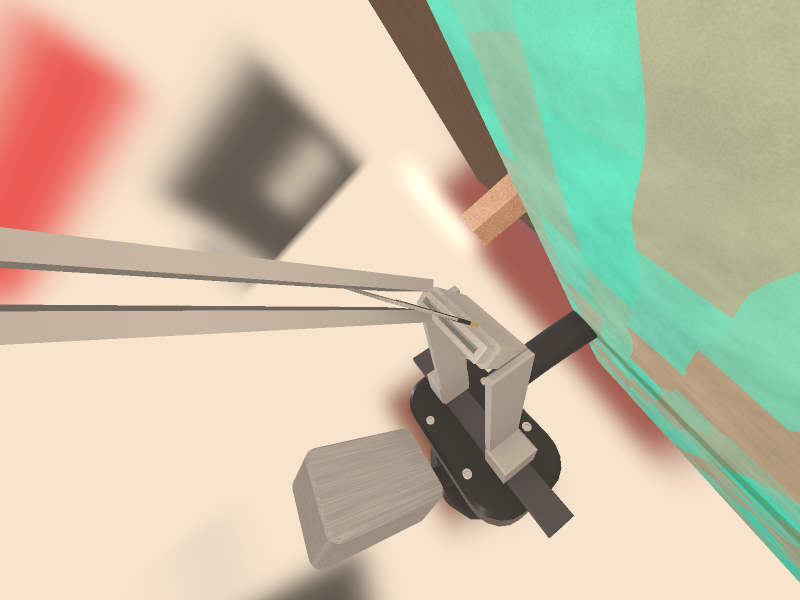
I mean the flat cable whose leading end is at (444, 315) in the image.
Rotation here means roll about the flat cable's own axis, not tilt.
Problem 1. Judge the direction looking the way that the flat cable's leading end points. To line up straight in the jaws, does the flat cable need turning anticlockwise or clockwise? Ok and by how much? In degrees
Anticlockwise, 10°
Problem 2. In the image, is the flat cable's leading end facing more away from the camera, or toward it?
Away
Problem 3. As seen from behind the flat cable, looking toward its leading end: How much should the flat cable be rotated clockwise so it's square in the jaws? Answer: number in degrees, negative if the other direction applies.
-10
